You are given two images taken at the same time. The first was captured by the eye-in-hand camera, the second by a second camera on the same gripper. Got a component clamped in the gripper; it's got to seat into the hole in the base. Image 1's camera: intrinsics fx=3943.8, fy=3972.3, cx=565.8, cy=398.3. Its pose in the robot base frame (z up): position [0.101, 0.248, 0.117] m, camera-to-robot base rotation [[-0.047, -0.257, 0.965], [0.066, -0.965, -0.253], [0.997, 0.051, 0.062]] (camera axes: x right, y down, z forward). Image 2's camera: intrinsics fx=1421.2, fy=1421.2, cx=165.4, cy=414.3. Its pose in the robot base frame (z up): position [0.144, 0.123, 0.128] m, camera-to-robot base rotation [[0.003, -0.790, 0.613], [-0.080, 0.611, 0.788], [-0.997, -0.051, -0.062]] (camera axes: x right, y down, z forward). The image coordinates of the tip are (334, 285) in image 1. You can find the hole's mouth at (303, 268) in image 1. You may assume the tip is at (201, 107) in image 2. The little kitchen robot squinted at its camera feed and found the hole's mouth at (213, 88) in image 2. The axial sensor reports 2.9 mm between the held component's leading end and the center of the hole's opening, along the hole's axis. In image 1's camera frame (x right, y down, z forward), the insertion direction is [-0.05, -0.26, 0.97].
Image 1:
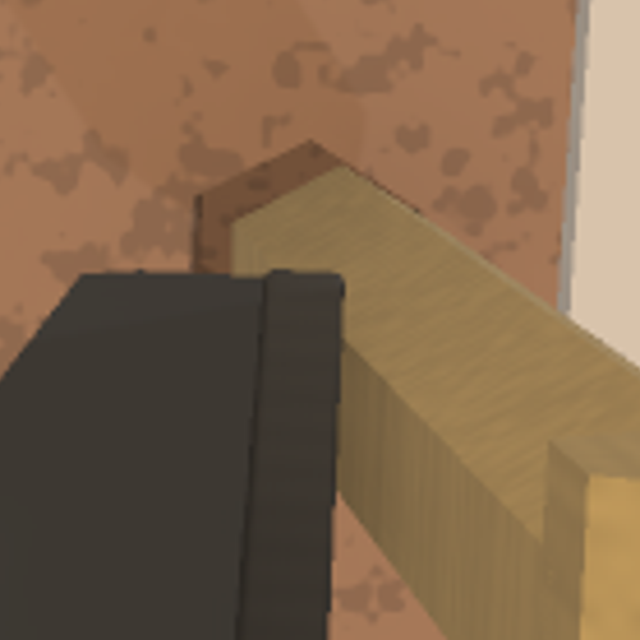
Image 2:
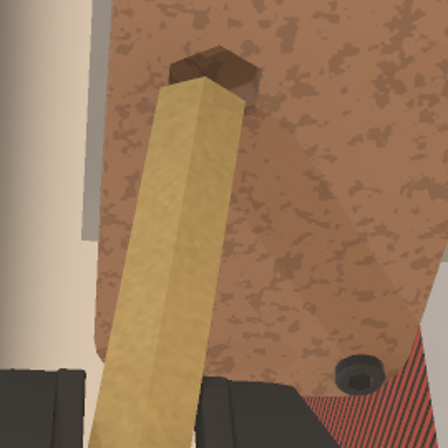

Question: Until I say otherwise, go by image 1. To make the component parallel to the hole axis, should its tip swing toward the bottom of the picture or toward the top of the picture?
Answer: Up
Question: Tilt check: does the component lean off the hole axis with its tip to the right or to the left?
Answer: Left
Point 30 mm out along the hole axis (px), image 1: (287, 478)
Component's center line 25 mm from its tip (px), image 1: (431, 378)
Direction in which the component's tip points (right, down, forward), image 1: [-0.18, -0.15, 0.97]
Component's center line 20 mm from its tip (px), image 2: (172, 270)
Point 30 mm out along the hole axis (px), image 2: (220, 317)
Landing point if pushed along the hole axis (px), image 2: (200, 88)
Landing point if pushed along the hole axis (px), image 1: (335, 268)
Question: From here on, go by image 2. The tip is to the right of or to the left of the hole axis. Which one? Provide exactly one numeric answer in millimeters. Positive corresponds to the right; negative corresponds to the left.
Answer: -1.3
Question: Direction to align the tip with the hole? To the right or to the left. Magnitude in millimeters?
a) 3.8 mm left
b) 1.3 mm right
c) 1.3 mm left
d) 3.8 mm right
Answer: b
